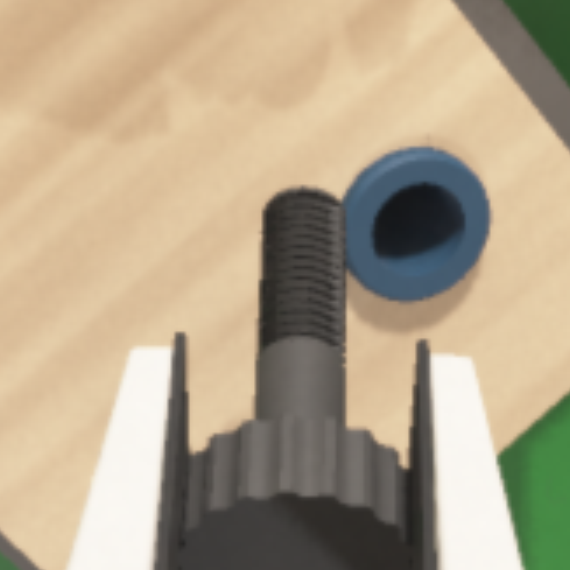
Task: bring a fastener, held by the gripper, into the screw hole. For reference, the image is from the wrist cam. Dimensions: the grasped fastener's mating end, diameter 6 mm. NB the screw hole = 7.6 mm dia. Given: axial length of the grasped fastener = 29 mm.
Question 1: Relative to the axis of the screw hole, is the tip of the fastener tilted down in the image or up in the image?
up
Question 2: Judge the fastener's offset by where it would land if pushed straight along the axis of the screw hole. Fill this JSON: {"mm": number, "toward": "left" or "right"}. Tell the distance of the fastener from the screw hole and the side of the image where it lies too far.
{"mm": 11.8, "toward": "left"}
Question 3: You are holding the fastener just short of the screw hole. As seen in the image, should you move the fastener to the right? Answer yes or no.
Yes
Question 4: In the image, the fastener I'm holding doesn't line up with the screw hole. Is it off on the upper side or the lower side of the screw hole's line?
upper
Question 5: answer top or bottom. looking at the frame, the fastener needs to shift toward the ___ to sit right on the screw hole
bottom
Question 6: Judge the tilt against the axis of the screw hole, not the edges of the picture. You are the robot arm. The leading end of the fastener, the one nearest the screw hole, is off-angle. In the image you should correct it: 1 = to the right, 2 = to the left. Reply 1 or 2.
2
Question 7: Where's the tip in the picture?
(304, 214)
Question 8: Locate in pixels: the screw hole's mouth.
(418, 229)
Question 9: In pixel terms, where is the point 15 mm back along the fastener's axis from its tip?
(300, 379)
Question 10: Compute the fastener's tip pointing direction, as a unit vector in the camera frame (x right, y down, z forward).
[0.03, -0.69, 0.73]
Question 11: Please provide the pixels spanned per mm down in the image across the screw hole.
12.3
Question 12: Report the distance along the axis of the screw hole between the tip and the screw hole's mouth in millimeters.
8.6 mm
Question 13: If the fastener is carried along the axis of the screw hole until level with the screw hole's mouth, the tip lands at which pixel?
(269, 174)
